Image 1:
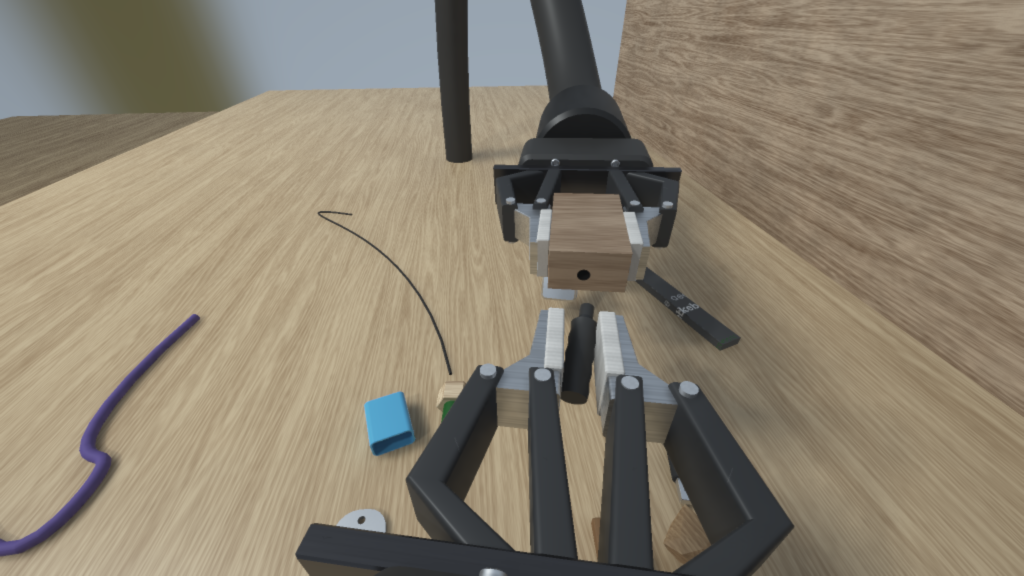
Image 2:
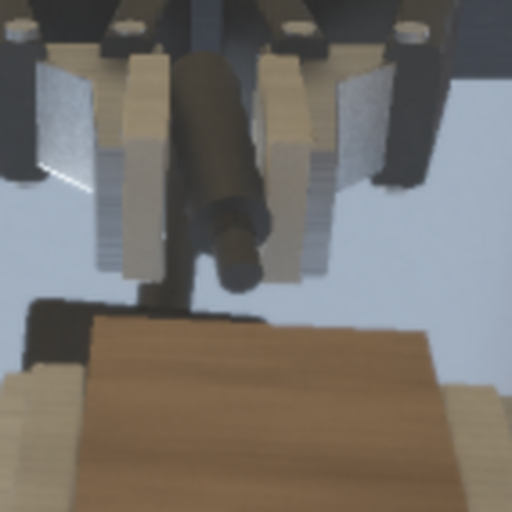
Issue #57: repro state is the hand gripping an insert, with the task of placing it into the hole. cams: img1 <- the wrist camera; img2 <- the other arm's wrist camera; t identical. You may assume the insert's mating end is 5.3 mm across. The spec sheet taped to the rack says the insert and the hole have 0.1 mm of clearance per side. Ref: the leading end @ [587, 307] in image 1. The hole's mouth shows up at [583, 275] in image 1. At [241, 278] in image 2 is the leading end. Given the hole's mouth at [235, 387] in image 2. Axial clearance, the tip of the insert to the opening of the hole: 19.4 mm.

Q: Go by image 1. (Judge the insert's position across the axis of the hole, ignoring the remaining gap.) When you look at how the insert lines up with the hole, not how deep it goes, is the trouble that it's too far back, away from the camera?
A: Yes

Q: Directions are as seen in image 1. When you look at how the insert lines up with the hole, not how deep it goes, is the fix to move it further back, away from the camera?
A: No

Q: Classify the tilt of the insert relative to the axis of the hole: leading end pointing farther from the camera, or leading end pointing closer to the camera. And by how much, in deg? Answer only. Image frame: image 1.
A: 11° closer

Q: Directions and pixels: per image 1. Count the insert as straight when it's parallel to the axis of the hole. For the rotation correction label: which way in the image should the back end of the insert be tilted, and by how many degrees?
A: Right, 9°

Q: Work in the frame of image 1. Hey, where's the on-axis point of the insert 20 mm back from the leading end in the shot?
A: [580, 352]

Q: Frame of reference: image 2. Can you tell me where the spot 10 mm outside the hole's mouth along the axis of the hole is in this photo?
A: [233, 331]

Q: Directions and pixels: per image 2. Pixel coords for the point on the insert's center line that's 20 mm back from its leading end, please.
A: [217, 163]

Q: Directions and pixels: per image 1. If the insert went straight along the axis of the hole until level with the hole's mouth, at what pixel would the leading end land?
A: [585, 276]

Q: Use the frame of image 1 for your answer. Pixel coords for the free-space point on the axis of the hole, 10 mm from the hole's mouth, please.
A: [584, 289]

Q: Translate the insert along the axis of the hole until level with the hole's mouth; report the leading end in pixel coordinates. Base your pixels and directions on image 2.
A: [246, 381]
